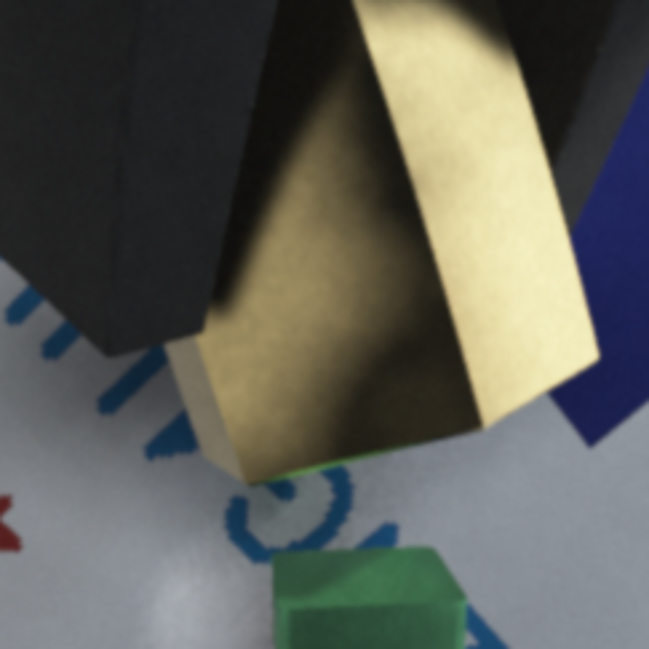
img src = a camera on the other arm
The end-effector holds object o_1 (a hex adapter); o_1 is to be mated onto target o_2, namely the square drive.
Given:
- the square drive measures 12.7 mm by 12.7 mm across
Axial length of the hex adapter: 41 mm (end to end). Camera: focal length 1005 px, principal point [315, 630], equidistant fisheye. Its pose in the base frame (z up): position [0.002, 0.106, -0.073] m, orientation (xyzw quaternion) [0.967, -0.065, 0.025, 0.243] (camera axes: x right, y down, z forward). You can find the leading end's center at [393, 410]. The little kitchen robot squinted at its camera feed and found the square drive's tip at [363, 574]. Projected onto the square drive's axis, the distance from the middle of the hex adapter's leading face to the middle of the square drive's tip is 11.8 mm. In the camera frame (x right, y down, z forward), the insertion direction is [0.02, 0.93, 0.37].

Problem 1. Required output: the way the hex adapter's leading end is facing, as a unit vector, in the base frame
[0.18, -0.98, 0.12]
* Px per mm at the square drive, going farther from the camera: 4.4
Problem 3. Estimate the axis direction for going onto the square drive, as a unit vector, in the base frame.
[-0.10, -0.99, 0.11]
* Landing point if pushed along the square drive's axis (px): [392, 572]
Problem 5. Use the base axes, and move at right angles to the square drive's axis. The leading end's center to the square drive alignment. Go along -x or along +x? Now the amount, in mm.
2.2 mm -x
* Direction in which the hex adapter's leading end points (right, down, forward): [0.30, 0.88, 0.36]
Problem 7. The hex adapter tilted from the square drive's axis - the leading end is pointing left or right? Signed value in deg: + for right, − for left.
16.3
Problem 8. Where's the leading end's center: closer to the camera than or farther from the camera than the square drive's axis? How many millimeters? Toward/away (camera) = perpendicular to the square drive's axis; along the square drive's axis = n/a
0.6 mm farther
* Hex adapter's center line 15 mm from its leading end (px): [328, 201]
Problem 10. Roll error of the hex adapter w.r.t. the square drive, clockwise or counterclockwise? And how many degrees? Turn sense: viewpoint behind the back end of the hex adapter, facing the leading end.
12.3° counterclockwise
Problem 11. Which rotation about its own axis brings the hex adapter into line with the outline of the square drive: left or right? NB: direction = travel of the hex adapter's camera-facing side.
Left
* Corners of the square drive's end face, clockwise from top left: [270, 552], [433, 545], [469, 600], [278, 609]
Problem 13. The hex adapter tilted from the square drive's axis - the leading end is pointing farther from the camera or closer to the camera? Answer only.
Farther
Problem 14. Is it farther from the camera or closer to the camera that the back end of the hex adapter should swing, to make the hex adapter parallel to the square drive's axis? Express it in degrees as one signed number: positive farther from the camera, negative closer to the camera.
1.7
